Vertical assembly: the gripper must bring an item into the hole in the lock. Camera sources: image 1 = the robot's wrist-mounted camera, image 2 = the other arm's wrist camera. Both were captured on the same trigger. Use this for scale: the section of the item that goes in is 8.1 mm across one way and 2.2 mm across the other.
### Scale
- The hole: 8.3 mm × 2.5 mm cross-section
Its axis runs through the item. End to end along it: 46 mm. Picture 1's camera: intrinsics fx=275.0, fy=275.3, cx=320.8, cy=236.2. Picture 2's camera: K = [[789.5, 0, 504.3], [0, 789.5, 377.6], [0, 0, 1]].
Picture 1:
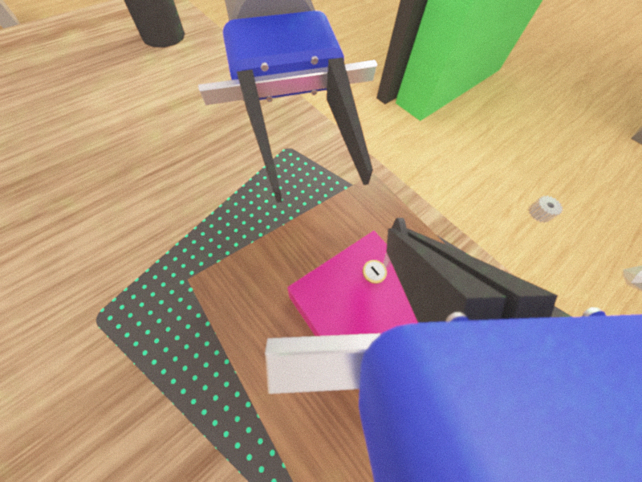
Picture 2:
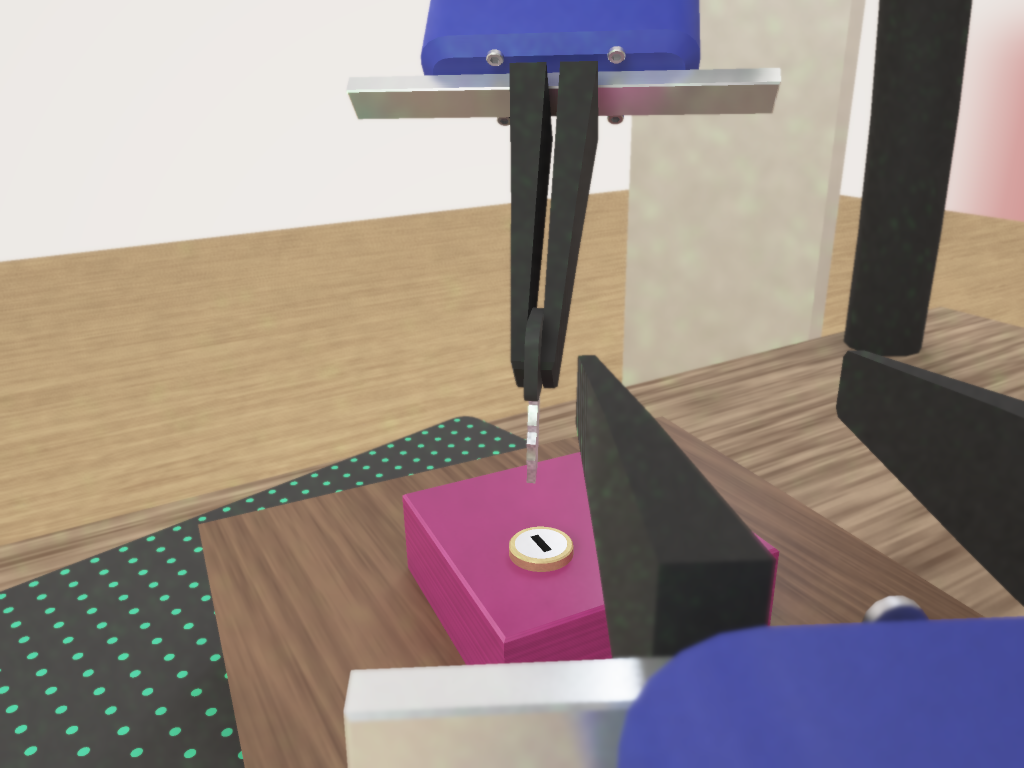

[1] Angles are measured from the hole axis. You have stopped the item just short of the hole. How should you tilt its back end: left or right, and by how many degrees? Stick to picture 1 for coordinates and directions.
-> Right, 2°
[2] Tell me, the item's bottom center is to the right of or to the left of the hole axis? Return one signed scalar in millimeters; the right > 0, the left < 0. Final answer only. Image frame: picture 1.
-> +2.7
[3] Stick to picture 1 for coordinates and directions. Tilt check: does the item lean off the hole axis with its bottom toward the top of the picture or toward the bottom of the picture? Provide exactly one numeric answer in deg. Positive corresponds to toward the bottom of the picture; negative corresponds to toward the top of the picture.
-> 0
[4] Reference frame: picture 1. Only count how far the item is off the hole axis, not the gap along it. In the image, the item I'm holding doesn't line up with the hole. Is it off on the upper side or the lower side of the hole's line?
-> lower
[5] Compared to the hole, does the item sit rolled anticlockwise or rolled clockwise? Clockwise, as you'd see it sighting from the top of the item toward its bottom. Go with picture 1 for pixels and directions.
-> clockwise
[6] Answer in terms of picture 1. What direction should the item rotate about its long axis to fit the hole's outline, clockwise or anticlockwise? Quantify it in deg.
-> 33° anticlockwise
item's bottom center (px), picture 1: [385, 263]
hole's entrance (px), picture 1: [375, 270]
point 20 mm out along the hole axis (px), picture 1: [381, 260]
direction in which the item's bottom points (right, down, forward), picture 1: [-0.01, 0.46, 0.89]
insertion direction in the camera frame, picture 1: [-0.05, 0.47, 0.88]
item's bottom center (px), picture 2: [531, 480]
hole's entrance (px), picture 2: [540, 543]
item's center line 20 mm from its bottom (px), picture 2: [533, 411]
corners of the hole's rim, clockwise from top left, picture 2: [529, 536], [538, 534], [552, 550], [544, 552]
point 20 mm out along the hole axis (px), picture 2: [540, 477]
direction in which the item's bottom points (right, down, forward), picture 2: [-0.02, 0.93, 0.37]
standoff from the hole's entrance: 17.9 mm
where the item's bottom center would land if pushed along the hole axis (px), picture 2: [532, 539]
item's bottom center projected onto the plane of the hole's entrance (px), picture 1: [378, 273]
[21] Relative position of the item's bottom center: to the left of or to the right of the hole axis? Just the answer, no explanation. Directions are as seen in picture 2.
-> left
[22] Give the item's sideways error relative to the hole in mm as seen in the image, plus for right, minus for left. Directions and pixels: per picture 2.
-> -2.4 mm
